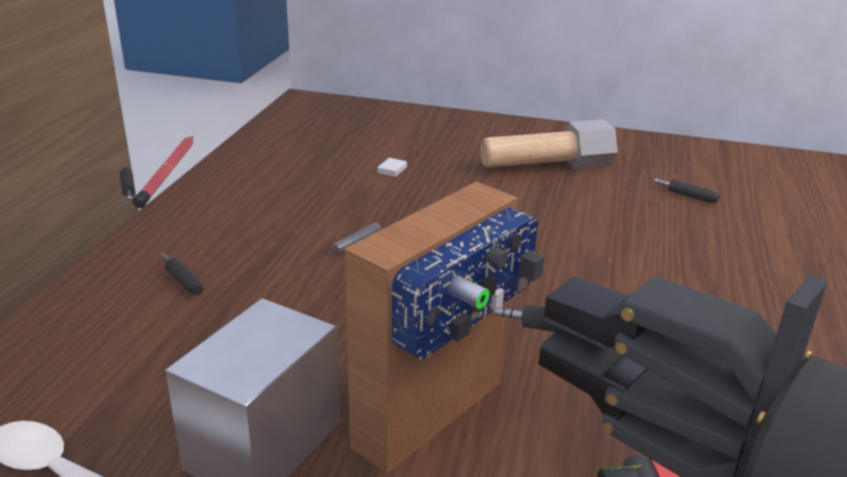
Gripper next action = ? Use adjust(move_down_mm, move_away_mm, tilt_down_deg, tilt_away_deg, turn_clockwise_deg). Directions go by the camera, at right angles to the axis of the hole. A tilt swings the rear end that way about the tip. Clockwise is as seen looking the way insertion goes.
adjust(-2.4, -13.6, 16, -6, 0)
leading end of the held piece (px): (494, 311)
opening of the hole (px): (482, 298)
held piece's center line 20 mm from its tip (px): (538, 317)
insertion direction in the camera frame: [-0.75, -0.35, 0.56]
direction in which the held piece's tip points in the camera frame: [-0.89, -0.10, 0.45]
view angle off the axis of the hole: 61.3°
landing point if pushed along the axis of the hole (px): (493, 310)
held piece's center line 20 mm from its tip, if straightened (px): (533, 329)
